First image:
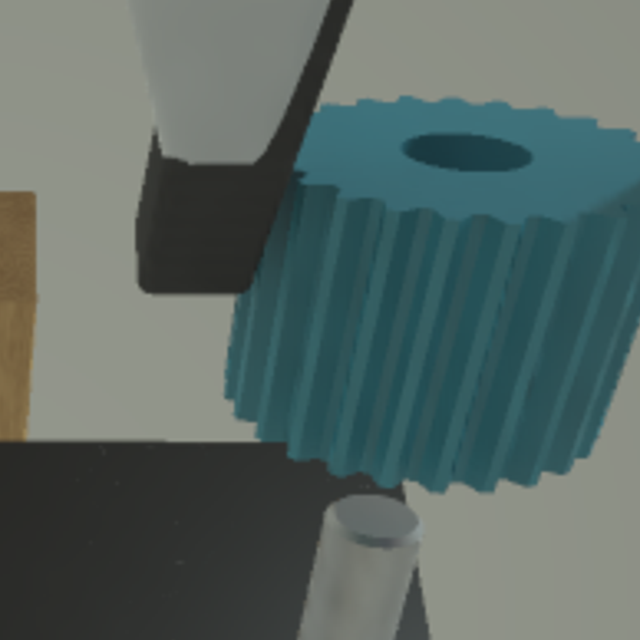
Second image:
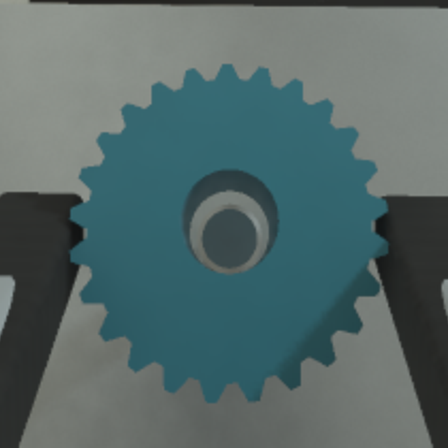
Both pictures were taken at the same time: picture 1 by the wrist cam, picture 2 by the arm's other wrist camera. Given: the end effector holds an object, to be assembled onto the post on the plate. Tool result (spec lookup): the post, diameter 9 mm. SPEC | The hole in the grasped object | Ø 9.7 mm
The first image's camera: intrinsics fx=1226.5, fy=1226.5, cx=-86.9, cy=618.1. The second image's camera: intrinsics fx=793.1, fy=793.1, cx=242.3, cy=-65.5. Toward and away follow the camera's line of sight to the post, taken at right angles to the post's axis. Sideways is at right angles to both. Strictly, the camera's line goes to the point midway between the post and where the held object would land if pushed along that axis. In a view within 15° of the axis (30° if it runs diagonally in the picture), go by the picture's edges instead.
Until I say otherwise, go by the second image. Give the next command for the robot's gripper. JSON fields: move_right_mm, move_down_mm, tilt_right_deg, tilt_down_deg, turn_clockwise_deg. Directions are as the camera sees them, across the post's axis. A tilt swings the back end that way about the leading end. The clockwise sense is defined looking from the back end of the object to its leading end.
{"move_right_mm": 0.0, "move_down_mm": 0.1, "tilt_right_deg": 0, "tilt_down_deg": 0, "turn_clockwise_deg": 0}

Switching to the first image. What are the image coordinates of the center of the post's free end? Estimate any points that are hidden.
(375, 515)

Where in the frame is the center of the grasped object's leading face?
(403, 400)

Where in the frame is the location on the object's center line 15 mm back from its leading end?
(445, 232)

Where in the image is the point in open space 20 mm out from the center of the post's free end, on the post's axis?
(426, 315)

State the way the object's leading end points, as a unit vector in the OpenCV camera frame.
[0.02, 0.79, 0.61]

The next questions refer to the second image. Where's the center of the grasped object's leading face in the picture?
(229, 232)

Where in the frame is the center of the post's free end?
(229, 238)

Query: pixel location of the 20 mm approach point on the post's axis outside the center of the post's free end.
(229, 229)

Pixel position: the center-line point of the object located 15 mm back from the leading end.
(229, 224)

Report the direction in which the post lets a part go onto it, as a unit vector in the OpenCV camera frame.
[-0.02, 0.40, 0.92]

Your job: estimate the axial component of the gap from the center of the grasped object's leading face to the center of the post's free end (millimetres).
12

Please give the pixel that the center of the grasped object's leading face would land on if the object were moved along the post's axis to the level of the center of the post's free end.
(229, 237)

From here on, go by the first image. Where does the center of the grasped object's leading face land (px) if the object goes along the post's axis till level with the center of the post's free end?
(375, 514)

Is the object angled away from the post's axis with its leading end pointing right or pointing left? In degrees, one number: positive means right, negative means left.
0
